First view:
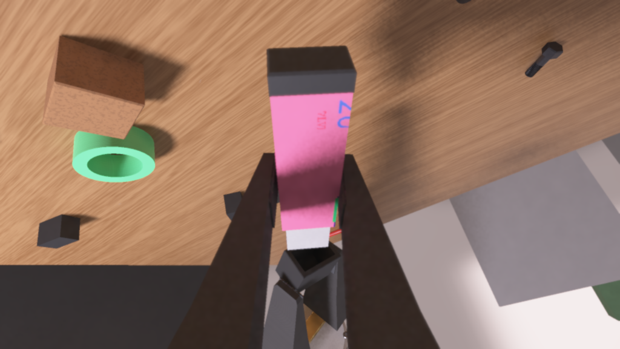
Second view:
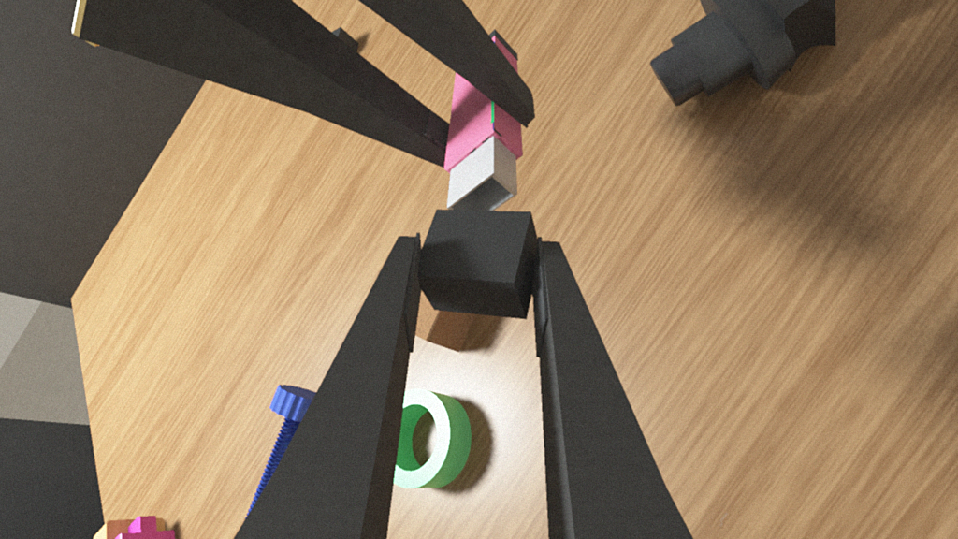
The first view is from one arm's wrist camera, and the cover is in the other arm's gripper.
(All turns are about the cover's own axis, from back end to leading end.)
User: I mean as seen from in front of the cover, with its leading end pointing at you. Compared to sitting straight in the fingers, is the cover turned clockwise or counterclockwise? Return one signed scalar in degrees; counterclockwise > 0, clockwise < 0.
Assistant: -16

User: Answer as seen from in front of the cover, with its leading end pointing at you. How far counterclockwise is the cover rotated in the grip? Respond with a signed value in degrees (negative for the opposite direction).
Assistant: -16

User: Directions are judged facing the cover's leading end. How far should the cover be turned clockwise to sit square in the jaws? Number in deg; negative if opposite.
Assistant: -16

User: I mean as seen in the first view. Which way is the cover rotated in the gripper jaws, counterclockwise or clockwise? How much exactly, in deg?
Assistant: clockwise, 16°
